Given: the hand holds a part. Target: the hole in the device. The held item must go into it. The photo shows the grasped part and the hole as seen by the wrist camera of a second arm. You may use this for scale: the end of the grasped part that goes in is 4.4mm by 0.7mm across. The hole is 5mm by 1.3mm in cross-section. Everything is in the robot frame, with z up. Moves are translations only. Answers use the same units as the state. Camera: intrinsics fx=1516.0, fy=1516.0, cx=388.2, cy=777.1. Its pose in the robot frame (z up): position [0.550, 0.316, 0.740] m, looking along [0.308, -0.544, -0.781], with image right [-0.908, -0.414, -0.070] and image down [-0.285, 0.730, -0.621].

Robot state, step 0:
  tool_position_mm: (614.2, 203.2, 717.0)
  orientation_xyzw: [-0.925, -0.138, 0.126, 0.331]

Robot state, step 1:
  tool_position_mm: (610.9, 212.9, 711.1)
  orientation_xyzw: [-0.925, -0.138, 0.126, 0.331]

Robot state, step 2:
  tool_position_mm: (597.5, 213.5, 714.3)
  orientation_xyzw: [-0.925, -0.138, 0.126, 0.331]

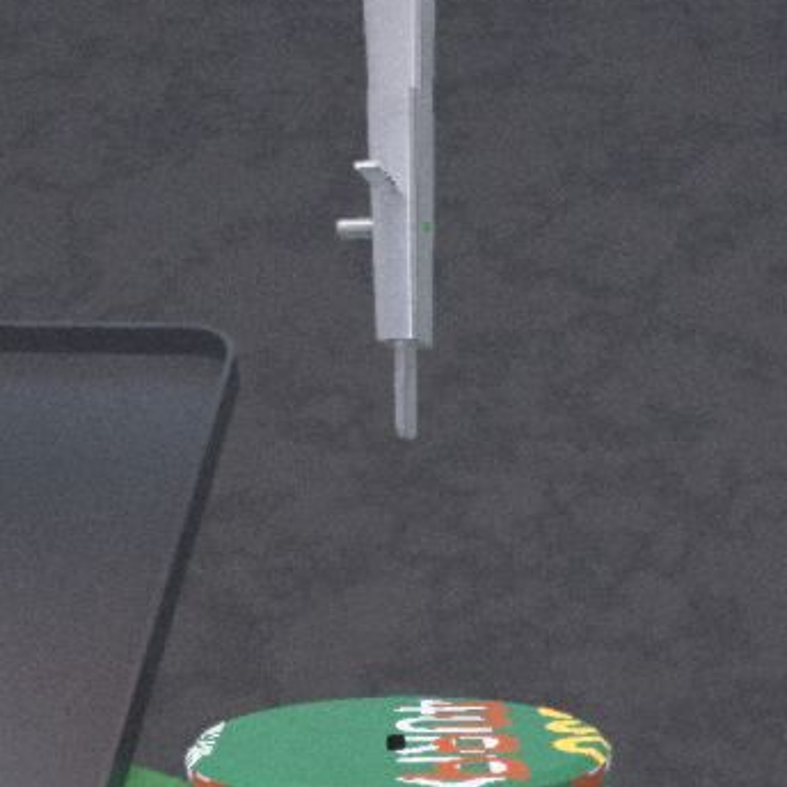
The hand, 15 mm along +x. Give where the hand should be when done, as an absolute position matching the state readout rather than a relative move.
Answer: (612.5, 213.5, 714.3)

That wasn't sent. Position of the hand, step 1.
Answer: (610.9, 212.9, 711.1)
